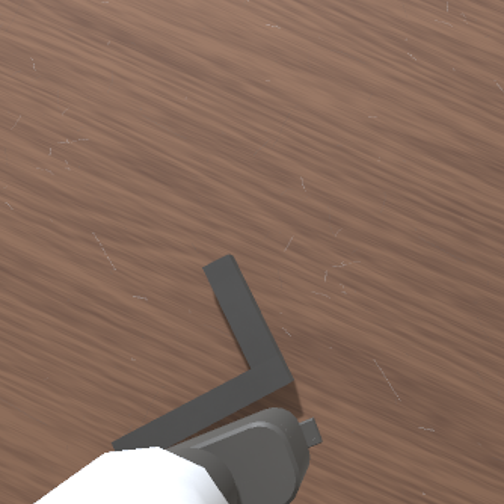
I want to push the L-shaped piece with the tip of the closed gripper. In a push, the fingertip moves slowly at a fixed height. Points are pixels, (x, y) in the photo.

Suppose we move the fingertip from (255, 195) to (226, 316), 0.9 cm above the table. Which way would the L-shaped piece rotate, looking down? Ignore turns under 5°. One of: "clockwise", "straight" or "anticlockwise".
anticlockwise
